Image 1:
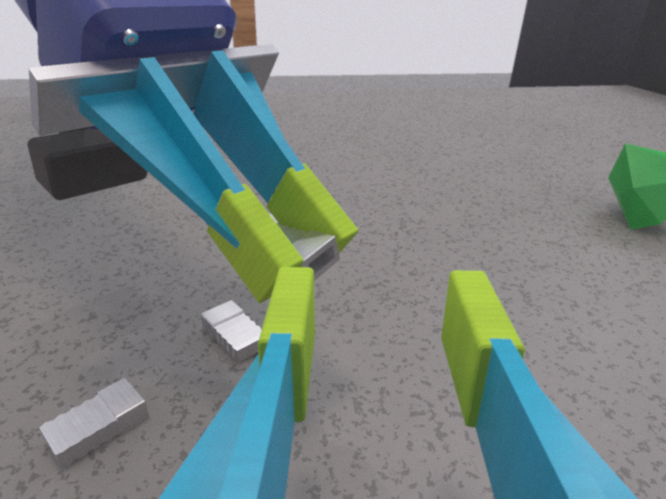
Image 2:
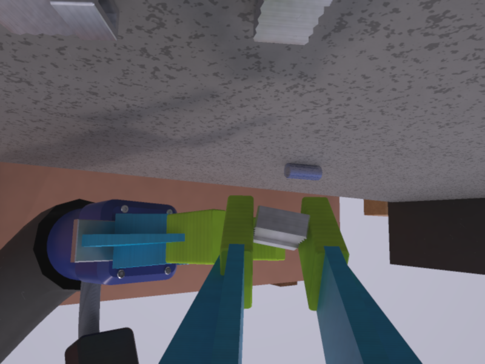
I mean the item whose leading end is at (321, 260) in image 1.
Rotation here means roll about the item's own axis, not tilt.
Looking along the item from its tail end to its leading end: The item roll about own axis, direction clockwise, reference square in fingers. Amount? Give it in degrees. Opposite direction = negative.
10
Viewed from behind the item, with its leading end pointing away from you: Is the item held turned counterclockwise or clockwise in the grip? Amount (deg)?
Clockwise, 10 degrees
